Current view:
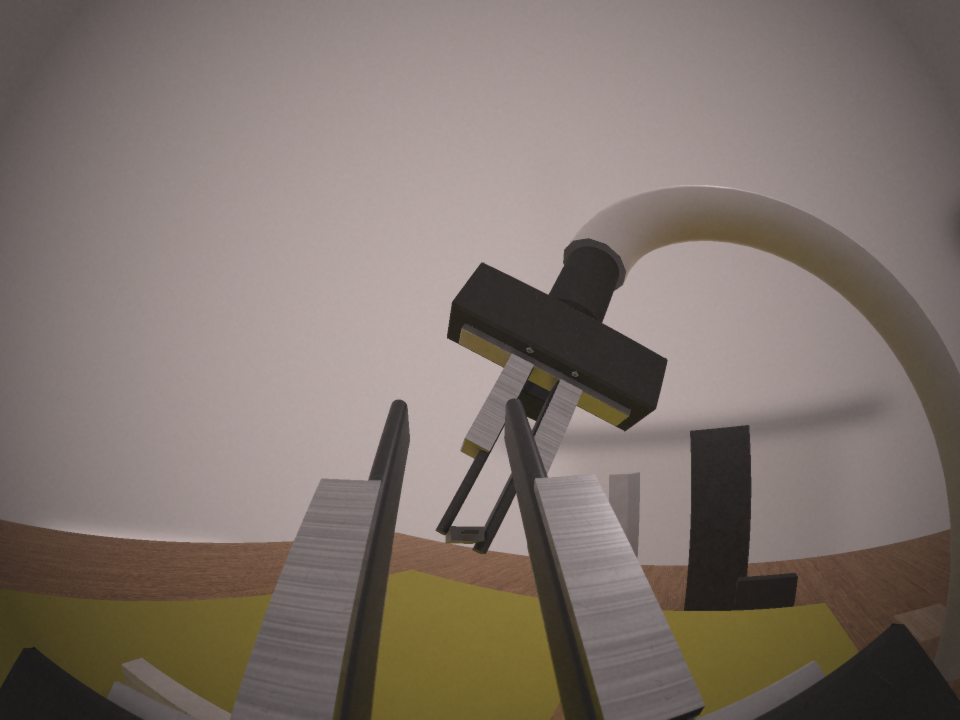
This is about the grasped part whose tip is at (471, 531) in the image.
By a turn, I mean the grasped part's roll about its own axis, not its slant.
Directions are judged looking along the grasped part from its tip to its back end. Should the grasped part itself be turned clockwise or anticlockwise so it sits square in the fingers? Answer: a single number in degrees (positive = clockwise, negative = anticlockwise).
27.4
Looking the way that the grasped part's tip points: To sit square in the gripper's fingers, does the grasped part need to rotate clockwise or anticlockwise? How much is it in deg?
27.4° anticlockwise
